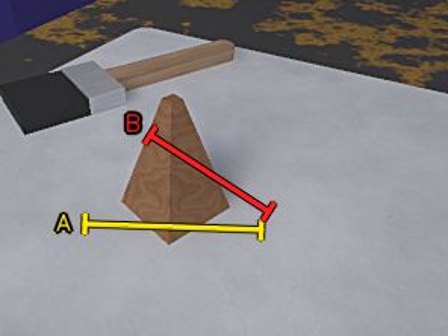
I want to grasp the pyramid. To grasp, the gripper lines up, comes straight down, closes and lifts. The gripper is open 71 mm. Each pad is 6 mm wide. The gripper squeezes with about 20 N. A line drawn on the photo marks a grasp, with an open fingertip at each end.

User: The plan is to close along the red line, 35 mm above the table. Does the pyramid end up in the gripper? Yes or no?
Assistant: Yes
